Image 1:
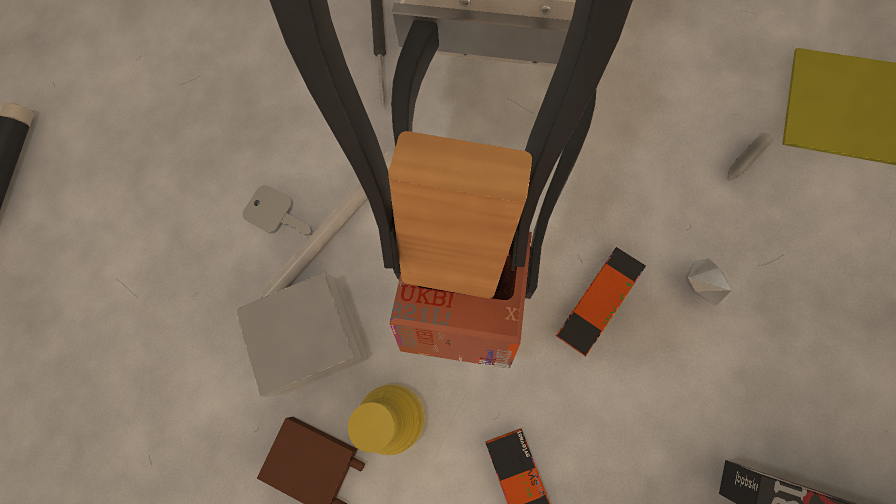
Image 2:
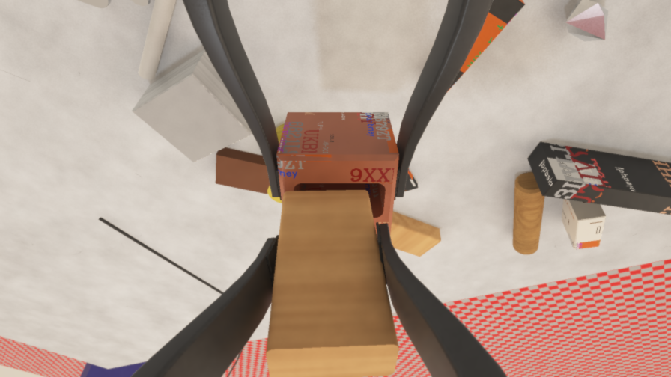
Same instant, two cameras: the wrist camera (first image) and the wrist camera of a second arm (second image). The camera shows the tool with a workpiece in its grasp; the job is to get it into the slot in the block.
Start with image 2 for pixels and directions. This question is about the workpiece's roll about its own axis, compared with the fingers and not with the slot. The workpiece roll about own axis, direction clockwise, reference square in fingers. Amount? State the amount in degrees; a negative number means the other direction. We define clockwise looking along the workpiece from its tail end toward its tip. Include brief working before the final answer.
Across its tip, its midline runs from [284, 206] to [367, 204]
Square in the fingers, that would run from [285, 212] to [367, 198]
So it's rolled about 11° clockwise
Answer: 11
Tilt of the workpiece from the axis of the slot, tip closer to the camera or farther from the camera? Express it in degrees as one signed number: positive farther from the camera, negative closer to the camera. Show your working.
If it were straight, the workpiece would be seen about 39° from end-on
It's seen about 39° from end-on
Its tail end leans 39 - 39 = 0°
Answer: 0
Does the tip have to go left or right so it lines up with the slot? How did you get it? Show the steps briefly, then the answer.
Tip at [326, 205], slot at [339, 201]
Gap along the axis ≈ 1.0 mm
Pushed straight in, it lands at [326, 203]
Its miss has a component of 13.3 px left
Scale that way ≈ 2.47 px/mm
Offset = 13.3 / 2.47 = 5.4 mm
Answer: Right
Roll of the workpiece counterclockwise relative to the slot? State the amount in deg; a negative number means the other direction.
-1
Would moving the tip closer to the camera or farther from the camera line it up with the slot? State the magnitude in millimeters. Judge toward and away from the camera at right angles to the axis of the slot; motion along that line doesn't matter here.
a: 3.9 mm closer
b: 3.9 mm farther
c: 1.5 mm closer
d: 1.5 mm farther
c
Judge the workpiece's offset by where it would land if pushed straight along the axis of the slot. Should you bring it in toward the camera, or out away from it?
In toward the camera
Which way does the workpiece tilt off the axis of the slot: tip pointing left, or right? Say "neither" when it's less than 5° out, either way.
neither
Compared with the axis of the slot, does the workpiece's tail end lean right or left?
Right
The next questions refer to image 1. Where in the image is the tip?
[450, 271]
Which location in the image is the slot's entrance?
[465, 271]
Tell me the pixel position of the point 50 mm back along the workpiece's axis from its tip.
[457, 199]
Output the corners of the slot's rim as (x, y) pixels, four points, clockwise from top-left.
[421, 243], [518, 256], [513, 301], [412, 286]
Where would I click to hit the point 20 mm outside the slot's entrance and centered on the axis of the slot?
[466, 247]
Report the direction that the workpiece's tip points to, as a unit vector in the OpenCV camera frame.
[-0.04, 0.44, 0.90]
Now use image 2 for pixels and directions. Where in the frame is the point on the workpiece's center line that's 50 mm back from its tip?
[330, 310]
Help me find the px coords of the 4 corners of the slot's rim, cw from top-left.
[293, 183], [386, 183], [383, 217], [295, 217]
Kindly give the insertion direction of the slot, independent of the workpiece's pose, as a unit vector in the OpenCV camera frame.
[0.00, -0.58, 0.82]
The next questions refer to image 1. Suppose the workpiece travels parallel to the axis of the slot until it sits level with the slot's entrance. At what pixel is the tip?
[450, 272]
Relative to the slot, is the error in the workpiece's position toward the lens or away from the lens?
Toward the lens
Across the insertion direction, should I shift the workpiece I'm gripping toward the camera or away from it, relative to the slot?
I should shift it away from the camera.
